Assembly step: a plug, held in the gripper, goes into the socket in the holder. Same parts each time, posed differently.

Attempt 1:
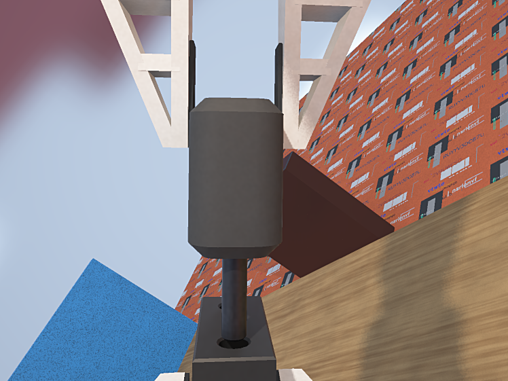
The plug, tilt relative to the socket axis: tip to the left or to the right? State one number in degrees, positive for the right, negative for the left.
0
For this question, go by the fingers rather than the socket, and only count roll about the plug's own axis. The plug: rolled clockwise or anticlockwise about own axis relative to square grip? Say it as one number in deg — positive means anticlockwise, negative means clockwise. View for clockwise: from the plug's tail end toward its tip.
0
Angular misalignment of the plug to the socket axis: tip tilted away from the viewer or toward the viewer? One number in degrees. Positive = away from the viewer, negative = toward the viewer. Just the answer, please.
0

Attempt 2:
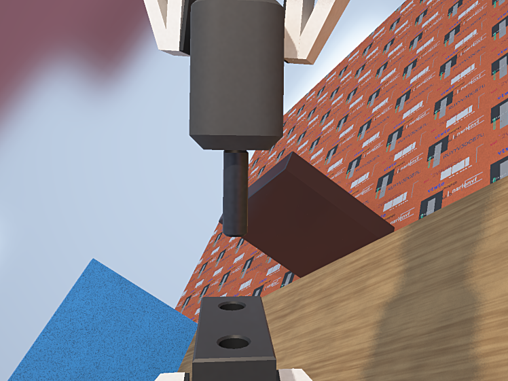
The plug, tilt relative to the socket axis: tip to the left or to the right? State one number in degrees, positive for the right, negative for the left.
0
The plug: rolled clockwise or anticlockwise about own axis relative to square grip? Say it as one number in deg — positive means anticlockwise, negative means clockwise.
23
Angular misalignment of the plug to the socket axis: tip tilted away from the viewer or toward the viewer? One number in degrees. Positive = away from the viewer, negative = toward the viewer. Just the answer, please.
0

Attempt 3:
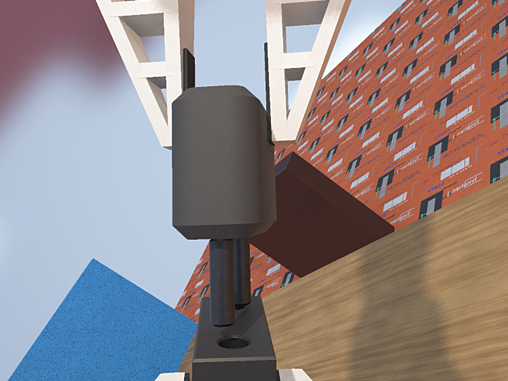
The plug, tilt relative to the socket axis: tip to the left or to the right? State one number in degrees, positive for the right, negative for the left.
2
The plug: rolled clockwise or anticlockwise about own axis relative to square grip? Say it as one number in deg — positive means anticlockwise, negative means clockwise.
0
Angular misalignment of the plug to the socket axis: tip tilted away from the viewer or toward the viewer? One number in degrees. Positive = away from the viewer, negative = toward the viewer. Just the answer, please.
-8

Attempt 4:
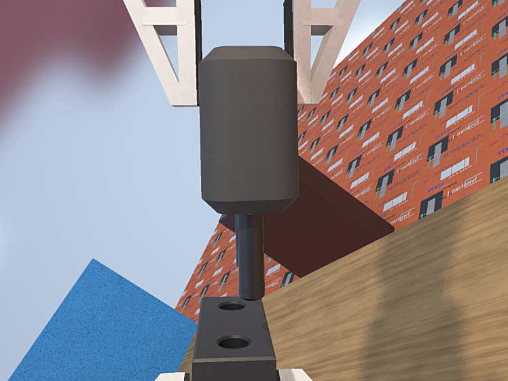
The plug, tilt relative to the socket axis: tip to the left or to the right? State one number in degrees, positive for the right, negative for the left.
2
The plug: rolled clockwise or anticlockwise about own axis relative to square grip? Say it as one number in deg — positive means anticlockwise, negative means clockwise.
0
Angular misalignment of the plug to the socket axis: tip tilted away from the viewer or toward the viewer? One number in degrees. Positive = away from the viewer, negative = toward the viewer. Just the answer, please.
1
